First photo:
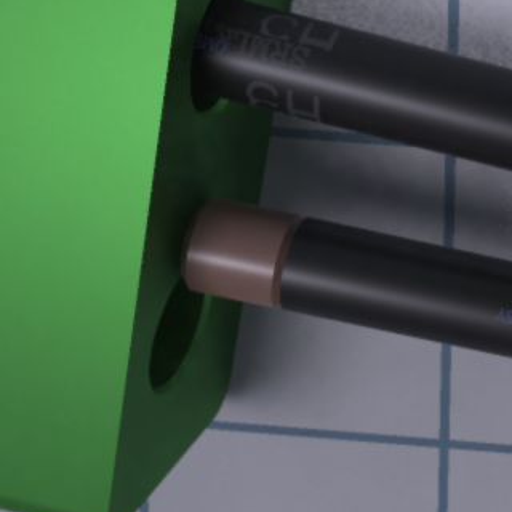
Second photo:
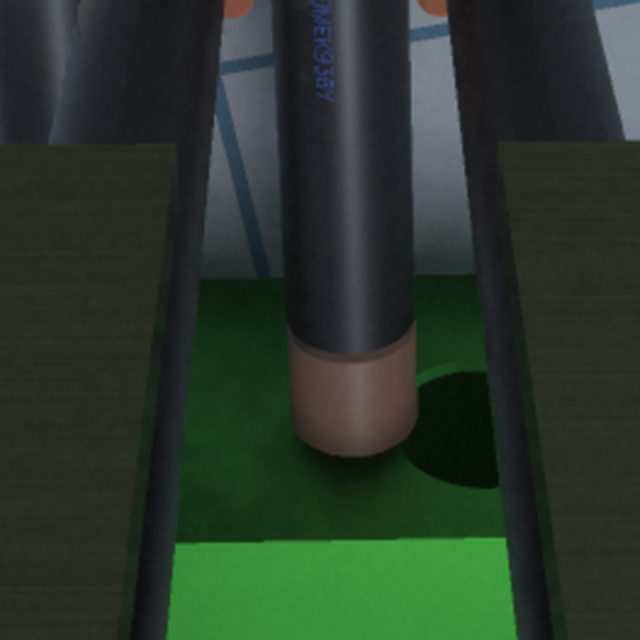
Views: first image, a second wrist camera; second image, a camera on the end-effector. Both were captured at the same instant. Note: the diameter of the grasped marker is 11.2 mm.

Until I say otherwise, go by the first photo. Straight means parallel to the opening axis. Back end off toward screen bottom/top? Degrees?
Toward screen top, 2°
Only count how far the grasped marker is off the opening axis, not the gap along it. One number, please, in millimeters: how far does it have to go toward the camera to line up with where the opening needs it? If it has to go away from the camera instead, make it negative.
-5.2 mm
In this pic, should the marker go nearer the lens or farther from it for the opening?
Farther
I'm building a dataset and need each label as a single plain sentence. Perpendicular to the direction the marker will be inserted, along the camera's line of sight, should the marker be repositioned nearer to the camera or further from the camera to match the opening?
It should be repositioned further from the camera.
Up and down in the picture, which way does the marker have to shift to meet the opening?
Down
